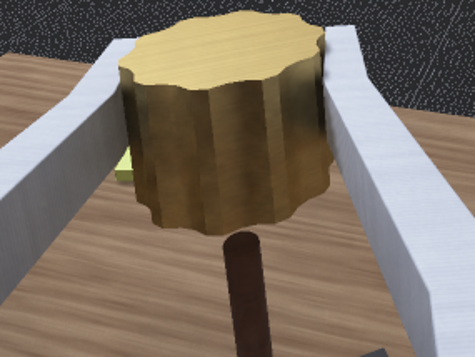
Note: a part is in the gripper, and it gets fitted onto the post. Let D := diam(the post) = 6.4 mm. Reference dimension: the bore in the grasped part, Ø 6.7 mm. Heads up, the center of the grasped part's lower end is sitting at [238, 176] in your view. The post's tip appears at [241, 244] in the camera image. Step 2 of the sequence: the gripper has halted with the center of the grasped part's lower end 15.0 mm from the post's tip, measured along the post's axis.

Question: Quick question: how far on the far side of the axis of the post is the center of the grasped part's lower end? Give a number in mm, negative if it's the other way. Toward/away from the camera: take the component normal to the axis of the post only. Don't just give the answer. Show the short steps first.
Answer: Lower end at [238, 176], post at [241, 244]
Gap along the axis ≈ 15.0 mm
Pushed straight on, it lands at [246, 247]
Its miss has a component of 4.9 px closer to the camera
Scale that way ≈ 4.03 px/mm
Offset = 4.9 / 4.03 = 1.2 mm
Answer: -1.2
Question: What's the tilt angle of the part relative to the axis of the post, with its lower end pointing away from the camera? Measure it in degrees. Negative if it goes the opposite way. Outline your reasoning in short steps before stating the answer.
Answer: If it were straight, the part would be seen about 53° from end-on
It's seen about 60° from end-on
Its top leans 60 - 53 = 7° farther from the camera, so its lower end points closer to the camera
Answer: -7
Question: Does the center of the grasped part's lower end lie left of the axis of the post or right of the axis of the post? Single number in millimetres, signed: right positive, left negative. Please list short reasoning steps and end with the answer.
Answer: Lower end at [238, 176], post at [241, 244]
Gap along the axis ≈ 15.0 mm
Pushed straight on, it lands at [246, 247]
Its miss has a component of 5.1 px right
Scale that way ≈ 5.91 px/mm
Offset = 5.1 / 5.91 = 0.9 mm
Answer: 0.9
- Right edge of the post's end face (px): [259, 240]
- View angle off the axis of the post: 49°
